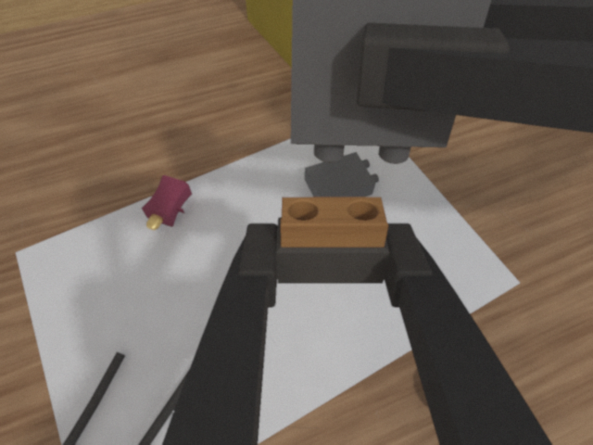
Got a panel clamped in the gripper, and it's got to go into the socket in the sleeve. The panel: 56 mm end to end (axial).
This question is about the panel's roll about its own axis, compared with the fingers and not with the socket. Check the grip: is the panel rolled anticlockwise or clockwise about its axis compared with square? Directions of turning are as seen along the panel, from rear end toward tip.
anticlockwise

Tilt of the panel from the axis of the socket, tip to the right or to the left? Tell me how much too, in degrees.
left, 1.2°

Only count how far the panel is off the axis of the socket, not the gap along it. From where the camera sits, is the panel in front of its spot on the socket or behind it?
behind

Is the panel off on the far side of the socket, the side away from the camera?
Yes

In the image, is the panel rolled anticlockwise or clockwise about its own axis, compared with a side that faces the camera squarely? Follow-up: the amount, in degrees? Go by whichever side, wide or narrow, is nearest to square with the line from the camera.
anticlockwise, 10.7°

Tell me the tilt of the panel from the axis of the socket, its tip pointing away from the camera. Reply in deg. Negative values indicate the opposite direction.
-0.2
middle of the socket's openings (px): (333, 209)
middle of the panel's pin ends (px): (360, 156)
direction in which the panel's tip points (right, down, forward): [-0.02, 0.75, 0.67]
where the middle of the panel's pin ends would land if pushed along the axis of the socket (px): (354, 203)
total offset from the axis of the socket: 7 mm
